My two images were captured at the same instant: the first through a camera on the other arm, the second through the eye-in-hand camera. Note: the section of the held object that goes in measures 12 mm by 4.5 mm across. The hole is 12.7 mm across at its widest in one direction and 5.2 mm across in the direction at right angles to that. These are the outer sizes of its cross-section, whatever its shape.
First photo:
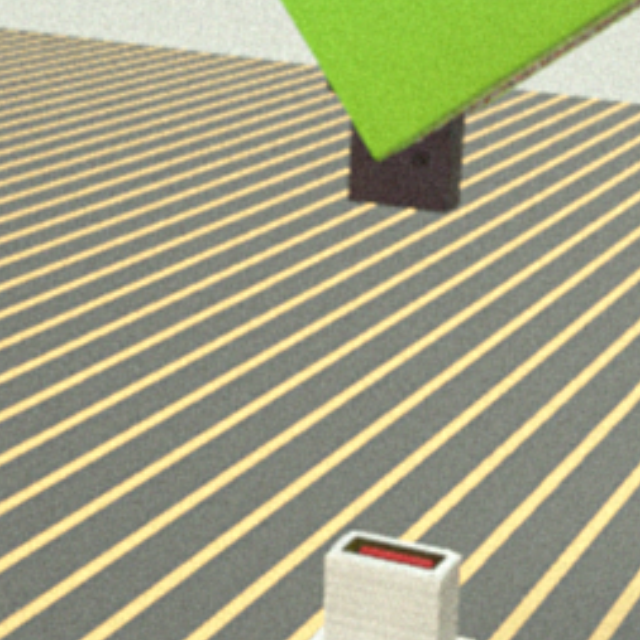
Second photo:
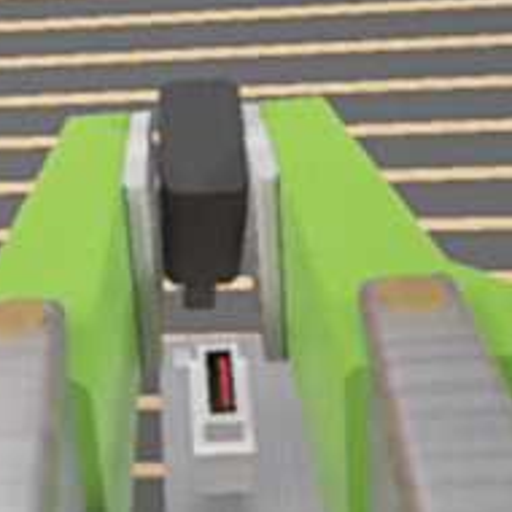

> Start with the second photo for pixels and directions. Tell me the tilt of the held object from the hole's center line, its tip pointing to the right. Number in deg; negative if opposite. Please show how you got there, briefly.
Tip at (196, 273)
30 mm back along its center line: (201, 157)
If it were straight, that would be at (189, 159)
The difference has a component of 12.2 px to the right
At about 8.24 px/mm, that's 12.2 / 8.24 = 1.5 mm
Its top leans asin(1.5 / 30) = 3° that way, so its tip points to the left
Answer: -3
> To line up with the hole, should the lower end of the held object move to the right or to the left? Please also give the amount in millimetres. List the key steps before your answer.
Tip at (196, 273), hole at (220, 381)
Gap along the axis ≈ 45.0 mm
Pushed straight in, it lands at (203, 383)
Its miss has a component of 16.5 px to the left
Scale that way ≈ 5.3 px/mm
Offset = 16.5 / 5.3 = 3.1 mm
Answer: Right, 3.1 mm
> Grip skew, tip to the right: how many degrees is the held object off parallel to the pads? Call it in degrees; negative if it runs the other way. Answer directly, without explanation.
-4
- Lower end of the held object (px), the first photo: (403, 204)
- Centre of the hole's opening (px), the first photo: (394, 553)
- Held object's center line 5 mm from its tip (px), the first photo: (405, 160)
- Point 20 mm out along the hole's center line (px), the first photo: (401, 403)
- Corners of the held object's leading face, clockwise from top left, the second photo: (179, 239), (209, 238), (215, 310), (183, 311)
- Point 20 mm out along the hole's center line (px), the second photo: (219, 338)
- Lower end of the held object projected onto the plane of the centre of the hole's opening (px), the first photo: (386, 563)
